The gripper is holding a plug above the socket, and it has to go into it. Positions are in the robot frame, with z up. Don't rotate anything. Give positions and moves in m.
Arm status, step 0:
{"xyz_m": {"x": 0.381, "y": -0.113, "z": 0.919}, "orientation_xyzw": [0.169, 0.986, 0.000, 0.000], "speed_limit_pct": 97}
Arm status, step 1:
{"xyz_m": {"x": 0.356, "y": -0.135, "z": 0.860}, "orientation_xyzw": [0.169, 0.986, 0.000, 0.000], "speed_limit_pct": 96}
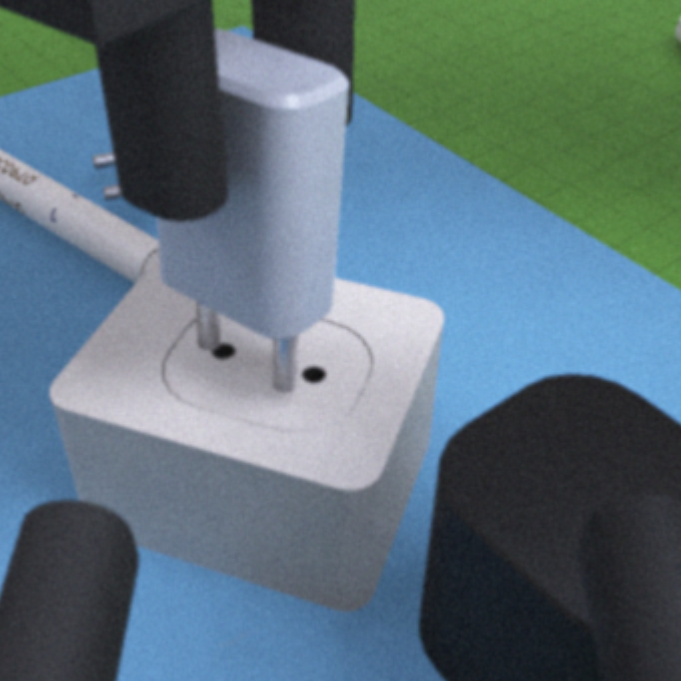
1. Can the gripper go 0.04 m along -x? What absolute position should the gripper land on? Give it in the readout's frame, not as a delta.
{"x": 0.316, "y": -0.135, "z": 0.860}
